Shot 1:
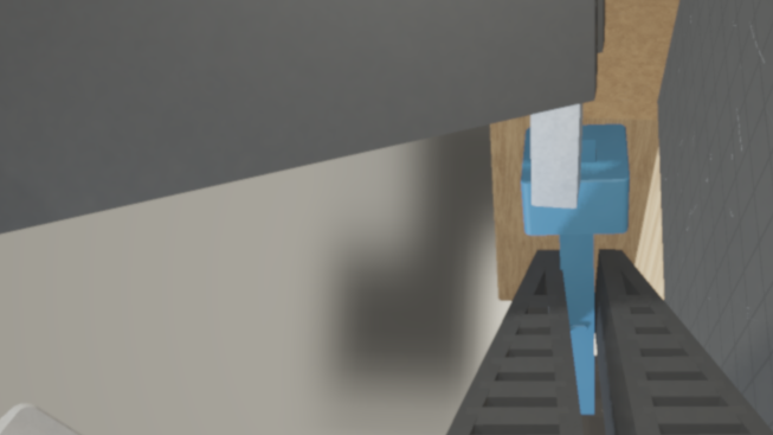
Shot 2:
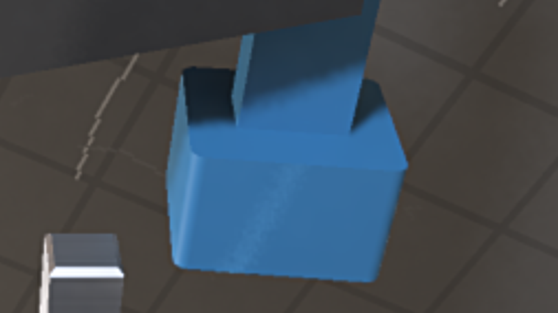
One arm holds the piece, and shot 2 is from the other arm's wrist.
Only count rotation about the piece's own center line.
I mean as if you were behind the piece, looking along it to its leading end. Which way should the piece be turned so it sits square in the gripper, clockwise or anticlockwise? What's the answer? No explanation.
Clockwise
